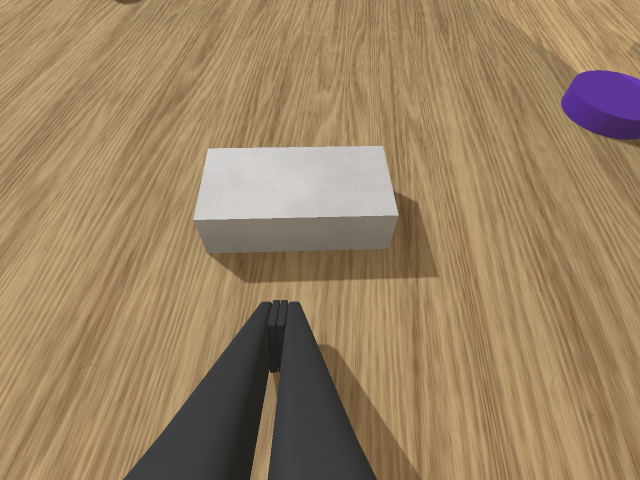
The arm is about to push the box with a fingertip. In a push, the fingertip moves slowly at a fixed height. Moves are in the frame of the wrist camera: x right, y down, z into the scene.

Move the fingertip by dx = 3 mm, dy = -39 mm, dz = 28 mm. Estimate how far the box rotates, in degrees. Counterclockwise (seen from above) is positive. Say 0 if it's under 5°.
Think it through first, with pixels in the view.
The push goes from (281, 322) to (295, 215).
In the view, it goes mostly up.
The center of mass is at (297, 198).
The push's line passes through the center of mass.
Pushing up, through the center of mass, slides it with almost no turn.
Answer: 0

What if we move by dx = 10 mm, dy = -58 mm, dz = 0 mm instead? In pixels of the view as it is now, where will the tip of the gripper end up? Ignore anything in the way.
(311, 154)
